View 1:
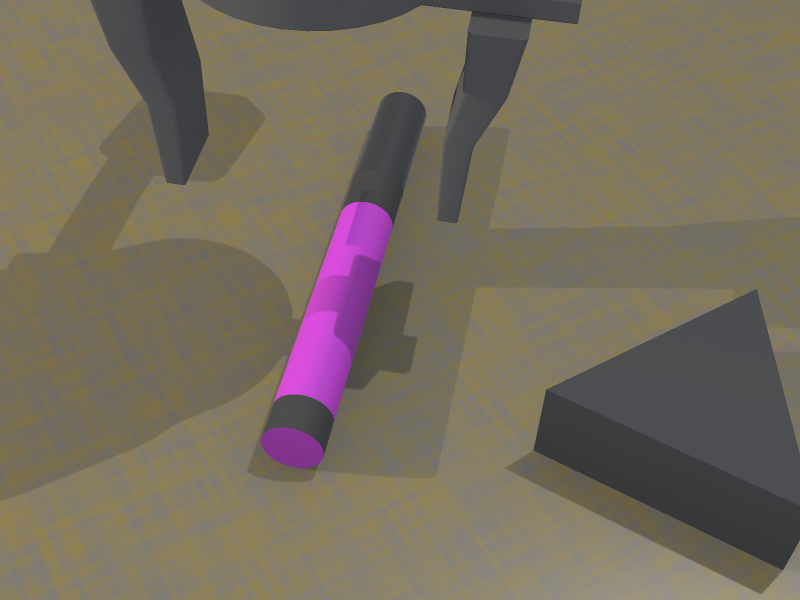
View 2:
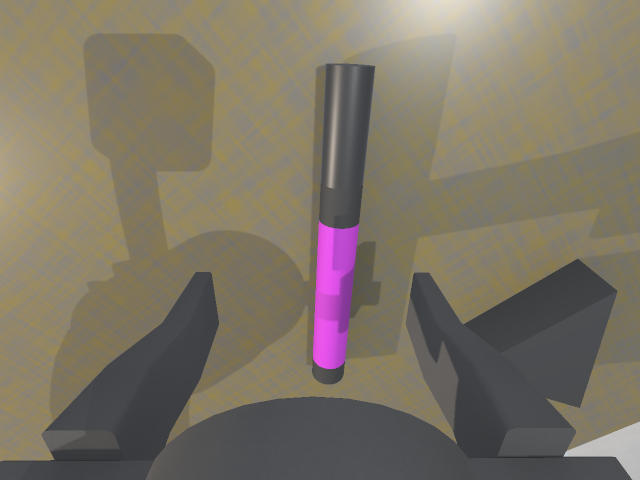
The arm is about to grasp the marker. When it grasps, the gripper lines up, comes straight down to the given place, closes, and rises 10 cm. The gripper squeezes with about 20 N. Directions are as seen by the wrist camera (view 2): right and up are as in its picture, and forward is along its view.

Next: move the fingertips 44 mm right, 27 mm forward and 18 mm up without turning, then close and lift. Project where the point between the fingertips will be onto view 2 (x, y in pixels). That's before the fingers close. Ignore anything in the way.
(418, 245)

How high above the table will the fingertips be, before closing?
6 mm

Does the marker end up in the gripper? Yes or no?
No

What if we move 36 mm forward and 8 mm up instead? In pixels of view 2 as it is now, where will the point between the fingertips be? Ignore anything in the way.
(314, 267)

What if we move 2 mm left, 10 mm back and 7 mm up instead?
(305, 283)
